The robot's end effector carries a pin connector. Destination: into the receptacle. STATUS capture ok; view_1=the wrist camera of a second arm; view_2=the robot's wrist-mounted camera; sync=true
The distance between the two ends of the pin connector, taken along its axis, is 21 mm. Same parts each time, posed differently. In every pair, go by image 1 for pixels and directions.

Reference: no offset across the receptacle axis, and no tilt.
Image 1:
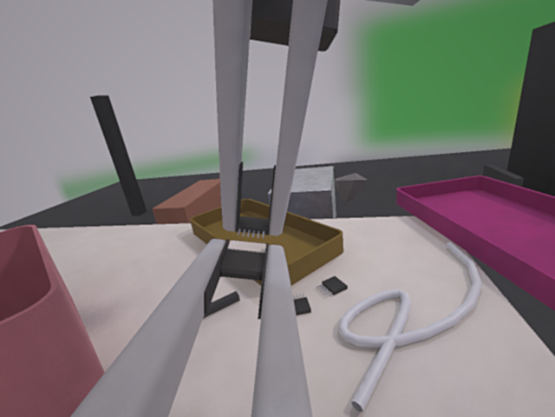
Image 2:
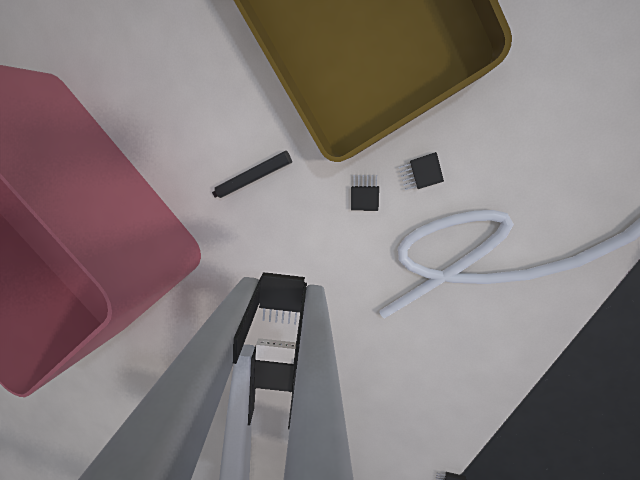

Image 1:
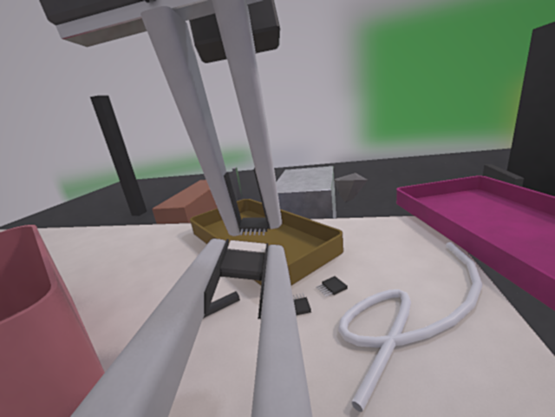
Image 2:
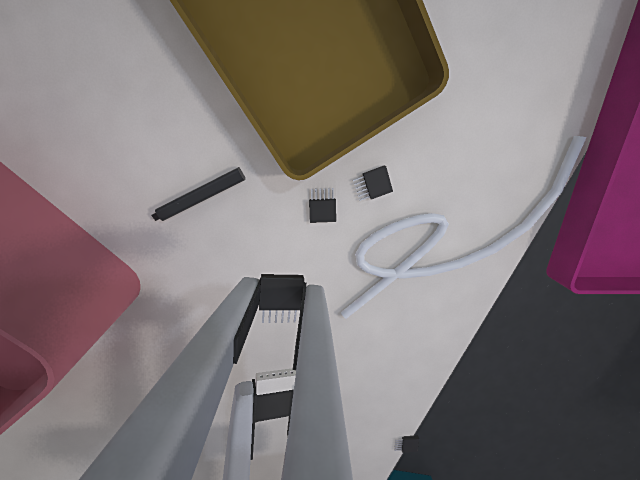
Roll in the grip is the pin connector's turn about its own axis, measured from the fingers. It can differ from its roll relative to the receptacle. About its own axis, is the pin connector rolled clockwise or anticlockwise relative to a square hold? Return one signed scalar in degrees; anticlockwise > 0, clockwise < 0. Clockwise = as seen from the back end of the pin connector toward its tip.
11.9

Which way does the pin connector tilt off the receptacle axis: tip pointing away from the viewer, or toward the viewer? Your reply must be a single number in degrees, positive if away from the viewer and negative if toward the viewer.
-0.3

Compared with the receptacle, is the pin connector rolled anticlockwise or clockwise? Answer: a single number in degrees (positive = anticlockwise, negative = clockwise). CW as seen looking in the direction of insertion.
-6.3

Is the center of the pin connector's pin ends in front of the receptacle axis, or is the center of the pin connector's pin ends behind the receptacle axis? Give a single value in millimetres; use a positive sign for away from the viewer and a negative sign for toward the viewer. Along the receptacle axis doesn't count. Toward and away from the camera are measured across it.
5

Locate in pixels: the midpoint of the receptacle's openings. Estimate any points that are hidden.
[248, 246]

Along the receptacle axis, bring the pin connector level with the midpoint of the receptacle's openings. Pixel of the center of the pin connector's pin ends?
[247, 254]

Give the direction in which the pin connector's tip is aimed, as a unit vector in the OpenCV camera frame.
[-0.02, 0.35, -0.94]

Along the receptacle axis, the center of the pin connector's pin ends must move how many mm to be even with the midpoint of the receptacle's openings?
22 mm

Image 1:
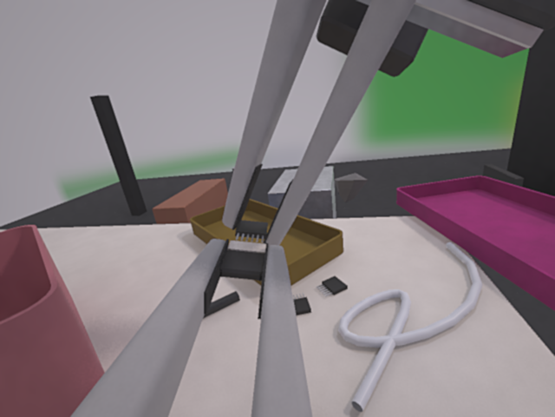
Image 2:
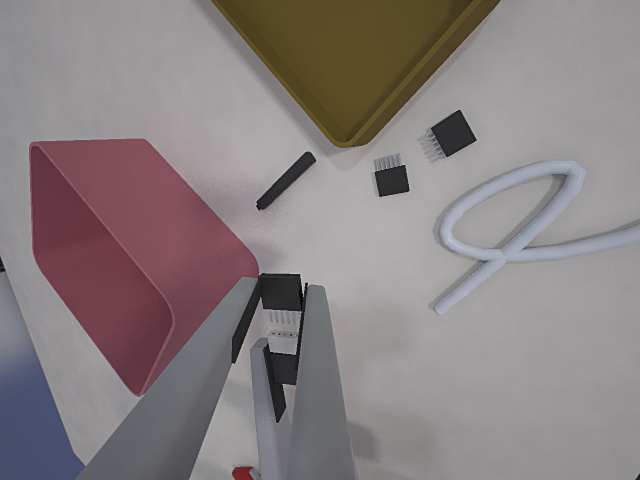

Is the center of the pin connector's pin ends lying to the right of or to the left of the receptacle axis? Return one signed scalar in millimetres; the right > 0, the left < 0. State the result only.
0

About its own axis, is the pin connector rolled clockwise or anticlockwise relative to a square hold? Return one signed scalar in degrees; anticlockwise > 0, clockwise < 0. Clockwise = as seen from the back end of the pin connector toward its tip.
-16.8

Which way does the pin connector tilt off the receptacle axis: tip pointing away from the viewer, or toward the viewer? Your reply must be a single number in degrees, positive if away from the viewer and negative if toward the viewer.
0.0

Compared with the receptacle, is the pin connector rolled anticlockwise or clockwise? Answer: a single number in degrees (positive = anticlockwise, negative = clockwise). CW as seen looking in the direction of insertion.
0.0

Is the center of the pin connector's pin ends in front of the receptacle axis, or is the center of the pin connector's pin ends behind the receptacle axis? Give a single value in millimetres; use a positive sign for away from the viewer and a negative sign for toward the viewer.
0

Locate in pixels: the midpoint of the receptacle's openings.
[248, 246]

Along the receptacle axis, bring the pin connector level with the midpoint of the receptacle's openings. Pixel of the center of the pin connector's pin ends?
[248, 246]

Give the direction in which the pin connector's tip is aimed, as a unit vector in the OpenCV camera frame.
[-0.02, 0.35, -0.94]

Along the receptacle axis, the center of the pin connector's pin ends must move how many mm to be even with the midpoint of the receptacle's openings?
5 mm

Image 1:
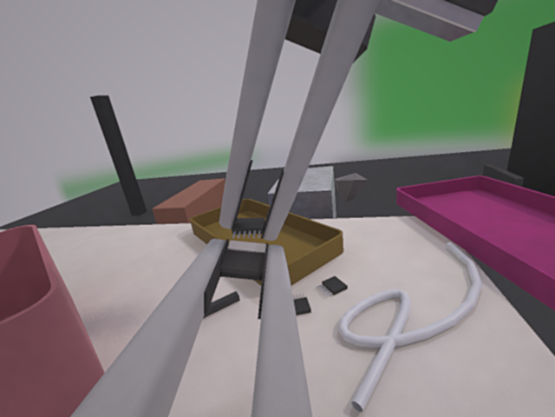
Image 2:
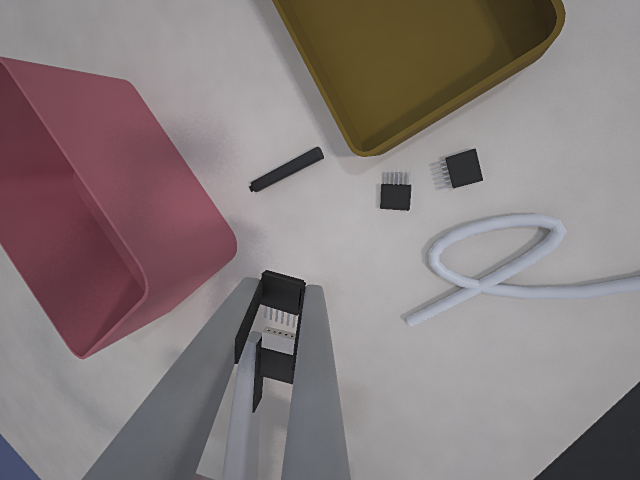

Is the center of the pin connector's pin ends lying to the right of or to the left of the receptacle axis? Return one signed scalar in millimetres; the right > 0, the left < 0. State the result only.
-2

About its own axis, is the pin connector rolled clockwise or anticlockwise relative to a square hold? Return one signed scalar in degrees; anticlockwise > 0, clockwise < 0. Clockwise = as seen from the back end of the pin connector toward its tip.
-18.6

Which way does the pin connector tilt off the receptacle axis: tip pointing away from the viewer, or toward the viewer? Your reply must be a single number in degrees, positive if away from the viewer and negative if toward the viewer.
-0.1

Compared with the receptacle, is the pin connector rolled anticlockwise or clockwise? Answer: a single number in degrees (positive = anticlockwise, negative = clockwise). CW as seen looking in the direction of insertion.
-7.5

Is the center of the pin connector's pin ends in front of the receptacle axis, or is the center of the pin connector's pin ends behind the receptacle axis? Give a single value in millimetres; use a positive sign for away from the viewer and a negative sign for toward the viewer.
-1

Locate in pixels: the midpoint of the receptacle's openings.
[248, 246]

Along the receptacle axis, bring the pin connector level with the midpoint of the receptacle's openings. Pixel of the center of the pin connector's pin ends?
[244, 243]

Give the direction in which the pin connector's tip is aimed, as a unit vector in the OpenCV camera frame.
[-0.01, 0.35, -0.94]

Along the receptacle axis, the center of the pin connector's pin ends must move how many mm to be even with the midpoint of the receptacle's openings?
6 mm

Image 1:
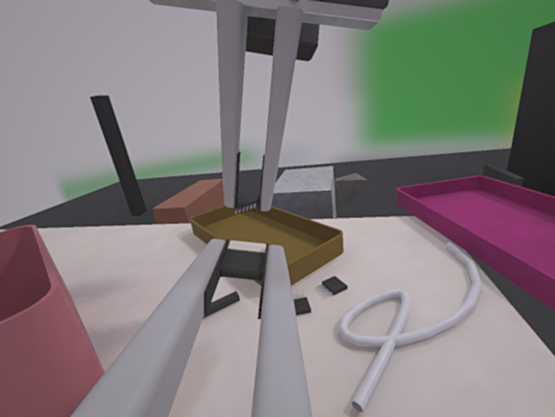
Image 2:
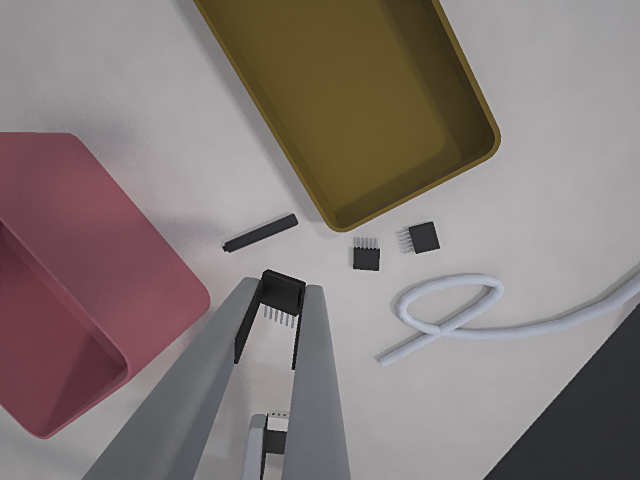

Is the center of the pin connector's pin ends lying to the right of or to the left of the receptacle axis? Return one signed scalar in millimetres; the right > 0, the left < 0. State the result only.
-7

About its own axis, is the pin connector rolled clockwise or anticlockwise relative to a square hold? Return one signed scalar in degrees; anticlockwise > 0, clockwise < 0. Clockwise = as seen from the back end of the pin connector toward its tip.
-23.8

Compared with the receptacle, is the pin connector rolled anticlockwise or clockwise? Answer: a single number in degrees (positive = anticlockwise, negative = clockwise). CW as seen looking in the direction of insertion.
-23.8

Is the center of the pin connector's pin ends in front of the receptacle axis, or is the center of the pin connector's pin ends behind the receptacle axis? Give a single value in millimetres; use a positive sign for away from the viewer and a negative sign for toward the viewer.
3

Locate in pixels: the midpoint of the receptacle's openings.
[248, 246]

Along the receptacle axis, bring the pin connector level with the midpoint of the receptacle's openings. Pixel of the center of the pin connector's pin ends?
[231, 246]

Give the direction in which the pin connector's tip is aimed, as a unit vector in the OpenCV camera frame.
[-0.03, 0.35, -0.94]

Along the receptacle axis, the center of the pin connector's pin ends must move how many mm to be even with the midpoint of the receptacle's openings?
48 mm
